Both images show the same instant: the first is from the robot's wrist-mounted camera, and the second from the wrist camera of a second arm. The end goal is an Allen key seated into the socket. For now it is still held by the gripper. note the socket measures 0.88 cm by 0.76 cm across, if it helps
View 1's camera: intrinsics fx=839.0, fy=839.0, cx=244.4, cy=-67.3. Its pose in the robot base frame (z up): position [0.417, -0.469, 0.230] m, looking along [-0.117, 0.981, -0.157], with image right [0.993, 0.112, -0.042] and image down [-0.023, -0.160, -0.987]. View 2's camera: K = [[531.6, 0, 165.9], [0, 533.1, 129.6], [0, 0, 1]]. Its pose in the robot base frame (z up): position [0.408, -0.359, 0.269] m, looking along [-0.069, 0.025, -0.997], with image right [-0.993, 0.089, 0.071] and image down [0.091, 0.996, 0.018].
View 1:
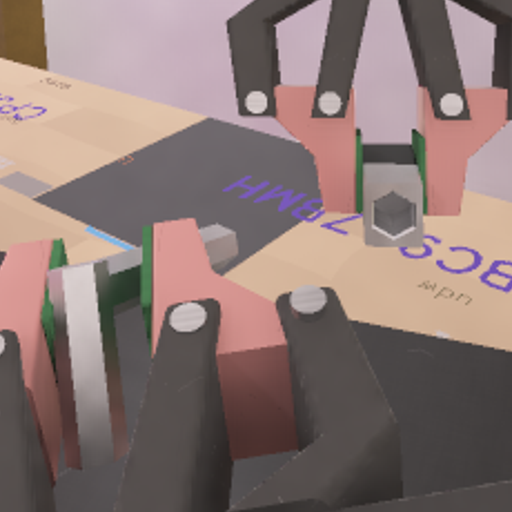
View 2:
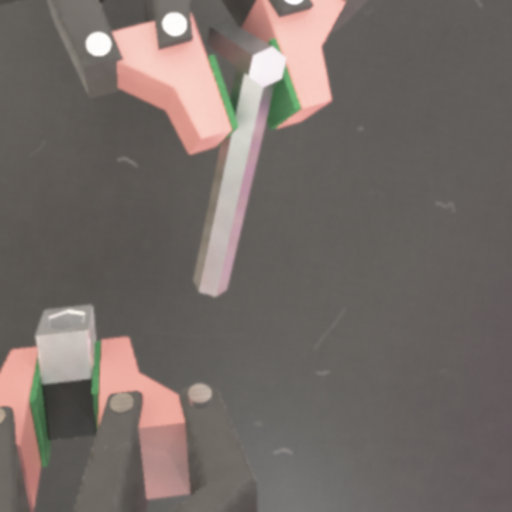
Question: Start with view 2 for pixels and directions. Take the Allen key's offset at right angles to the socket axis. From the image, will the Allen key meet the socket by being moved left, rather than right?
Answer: Yes
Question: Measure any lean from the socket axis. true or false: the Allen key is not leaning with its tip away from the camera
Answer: false
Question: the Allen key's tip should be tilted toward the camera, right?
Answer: yes
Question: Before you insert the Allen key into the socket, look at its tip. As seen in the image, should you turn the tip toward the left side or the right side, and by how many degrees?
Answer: The right side, 11 degrees
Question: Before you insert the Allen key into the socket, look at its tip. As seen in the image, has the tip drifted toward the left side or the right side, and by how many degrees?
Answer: The left side, 11 degrees
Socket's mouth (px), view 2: [65, 319]
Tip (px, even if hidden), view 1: [221, 245]
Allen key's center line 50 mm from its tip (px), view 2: [252, 88]
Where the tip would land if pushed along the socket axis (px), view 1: [222, 242]
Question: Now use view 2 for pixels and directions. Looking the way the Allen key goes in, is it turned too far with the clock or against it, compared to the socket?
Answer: Against it
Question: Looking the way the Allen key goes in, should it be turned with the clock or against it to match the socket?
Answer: With it
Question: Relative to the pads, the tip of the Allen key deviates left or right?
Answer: Left
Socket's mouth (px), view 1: [393, 215]
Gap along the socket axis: 1.3 mm
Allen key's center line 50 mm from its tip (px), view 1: [100, 289]
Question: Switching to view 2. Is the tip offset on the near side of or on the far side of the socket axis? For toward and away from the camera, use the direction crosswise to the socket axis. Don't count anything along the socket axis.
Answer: Far side
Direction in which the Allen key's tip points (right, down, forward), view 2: [-0.14, 0.91, 0.38]
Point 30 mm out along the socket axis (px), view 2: [51, 187]
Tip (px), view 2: [209, 286]
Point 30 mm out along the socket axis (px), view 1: [405, 293]
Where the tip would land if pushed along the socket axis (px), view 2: [210, 291]
